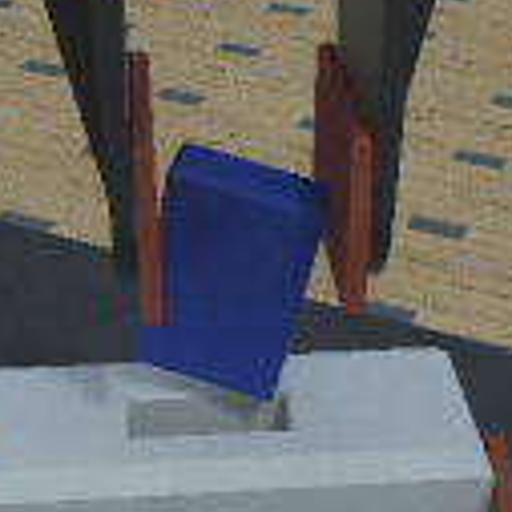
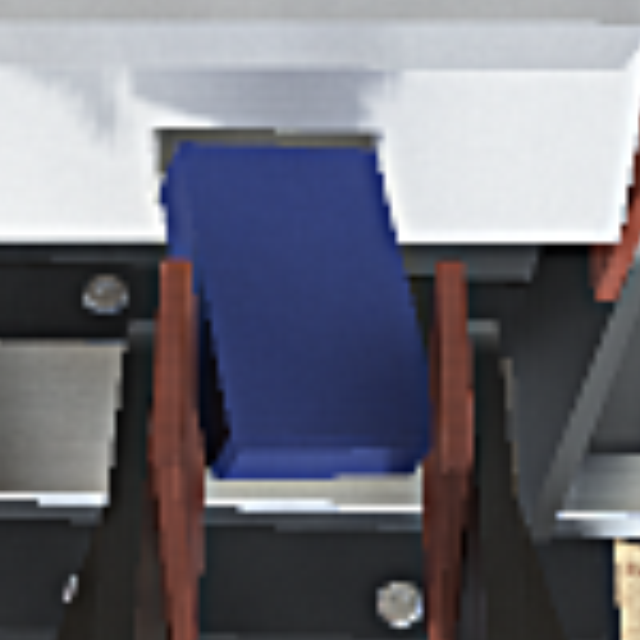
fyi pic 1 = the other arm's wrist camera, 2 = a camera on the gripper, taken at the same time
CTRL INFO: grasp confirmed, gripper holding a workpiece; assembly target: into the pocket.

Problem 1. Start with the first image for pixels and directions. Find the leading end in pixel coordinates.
(208, 368)
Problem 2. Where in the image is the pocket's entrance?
(209, 411)
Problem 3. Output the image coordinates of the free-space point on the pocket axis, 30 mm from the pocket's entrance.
(201, 150)
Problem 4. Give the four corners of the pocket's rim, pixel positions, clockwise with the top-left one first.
(130, 397), (283, 389), (290, 427), (131, 435)
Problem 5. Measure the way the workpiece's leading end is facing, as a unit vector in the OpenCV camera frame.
[-0.18, 0.67, 0.72]
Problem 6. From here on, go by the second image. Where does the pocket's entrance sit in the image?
(265, 167)
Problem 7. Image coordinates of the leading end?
(266, 162)
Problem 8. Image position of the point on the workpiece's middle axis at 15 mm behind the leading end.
(301, 334)
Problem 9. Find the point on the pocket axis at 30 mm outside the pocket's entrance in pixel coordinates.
(256, 485)
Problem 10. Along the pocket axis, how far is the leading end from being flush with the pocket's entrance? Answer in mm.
3.1 mm
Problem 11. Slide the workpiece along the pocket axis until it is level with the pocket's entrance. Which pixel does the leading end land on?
(267, 133)
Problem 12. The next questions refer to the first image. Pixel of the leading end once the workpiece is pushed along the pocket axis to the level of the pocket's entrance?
(208, 392)
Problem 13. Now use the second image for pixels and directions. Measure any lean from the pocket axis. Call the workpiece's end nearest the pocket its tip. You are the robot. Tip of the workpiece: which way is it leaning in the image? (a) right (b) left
b
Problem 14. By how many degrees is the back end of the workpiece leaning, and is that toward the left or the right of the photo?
11°, toward the right.
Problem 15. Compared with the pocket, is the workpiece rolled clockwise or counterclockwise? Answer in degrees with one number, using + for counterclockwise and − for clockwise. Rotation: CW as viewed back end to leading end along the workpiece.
-17
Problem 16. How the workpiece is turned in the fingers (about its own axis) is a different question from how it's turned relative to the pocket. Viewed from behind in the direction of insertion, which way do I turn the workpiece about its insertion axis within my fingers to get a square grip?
Anticlockwise
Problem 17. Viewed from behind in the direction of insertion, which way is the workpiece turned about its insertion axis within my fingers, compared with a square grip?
Clockwise
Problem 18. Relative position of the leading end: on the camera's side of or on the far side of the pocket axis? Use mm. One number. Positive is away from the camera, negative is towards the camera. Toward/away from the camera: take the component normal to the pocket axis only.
-3.7
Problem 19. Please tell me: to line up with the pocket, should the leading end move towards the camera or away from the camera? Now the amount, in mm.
3.7 mm away
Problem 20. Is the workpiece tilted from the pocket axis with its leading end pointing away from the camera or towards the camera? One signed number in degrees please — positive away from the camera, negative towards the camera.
-10
